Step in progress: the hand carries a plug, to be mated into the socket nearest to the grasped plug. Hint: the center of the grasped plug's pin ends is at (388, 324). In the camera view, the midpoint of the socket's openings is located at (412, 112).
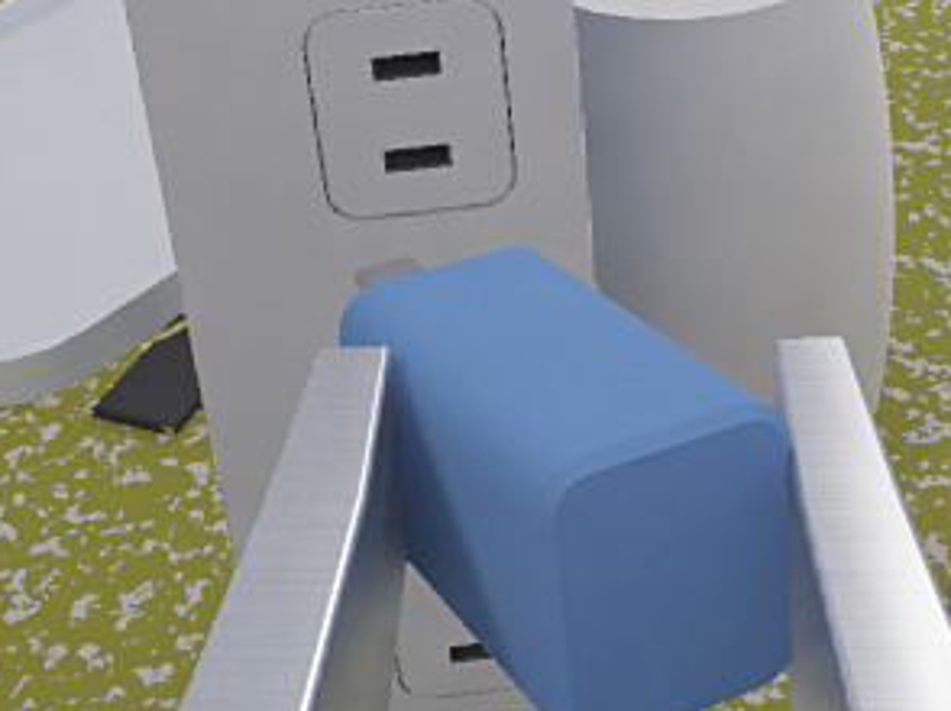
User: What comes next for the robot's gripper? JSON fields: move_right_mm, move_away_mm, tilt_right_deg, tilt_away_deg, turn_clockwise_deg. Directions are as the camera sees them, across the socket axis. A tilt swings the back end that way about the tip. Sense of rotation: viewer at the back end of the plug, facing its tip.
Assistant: {"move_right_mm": 4.0, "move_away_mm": -9.4, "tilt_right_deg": -21, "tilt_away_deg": 15, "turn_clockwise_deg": -3}
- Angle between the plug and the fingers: 32°
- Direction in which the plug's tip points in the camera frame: [-0.44, -0.16, 0.88]
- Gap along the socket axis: 28.1 mm
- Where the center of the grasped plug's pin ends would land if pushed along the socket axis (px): (382, 182)
